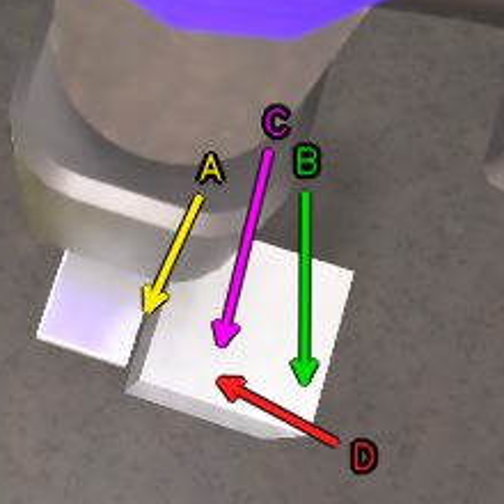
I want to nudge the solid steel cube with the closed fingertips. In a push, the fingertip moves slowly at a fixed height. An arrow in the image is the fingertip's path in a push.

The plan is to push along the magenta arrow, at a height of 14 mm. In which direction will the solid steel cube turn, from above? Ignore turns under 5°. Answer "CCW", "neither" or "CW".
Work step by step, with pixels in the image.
The push goes from (268, 152) to (221, 342).
In the image, it goes mostly down.
The center of mass is at (229, 337). Projected to the push's height, it's at (222, 341).
The push's line passes through the center of mass.
Pushing down, through the center of mass, slides it with almost no turn.
Answer: neither
